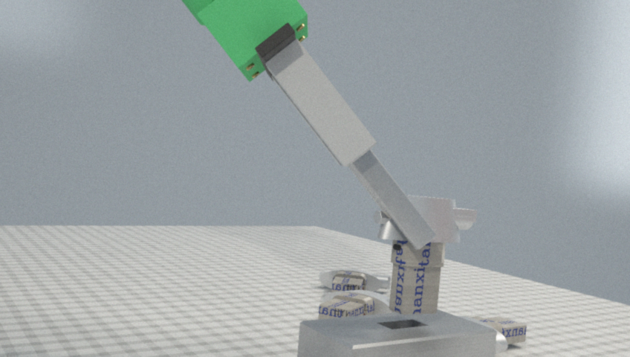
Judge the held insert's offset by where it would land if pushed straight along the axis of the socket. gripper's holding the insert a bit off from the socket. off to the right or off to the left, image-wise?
to the right
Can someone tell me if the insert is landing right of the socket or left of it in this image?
It's landing right of it.
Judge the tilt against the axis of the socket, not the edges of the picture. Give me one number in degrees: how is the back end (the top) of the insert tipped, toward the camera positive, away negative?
-3°
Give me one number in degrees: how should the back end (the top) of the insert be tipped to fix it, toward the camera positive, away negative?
+3°
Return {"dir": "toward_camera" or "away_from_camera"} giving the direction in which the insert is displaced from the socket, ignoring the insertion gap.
{"dir": "away_from_camera"}
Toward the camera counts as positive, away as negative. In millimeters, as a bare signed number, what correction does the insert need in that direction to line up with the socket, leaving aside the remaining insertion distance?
4
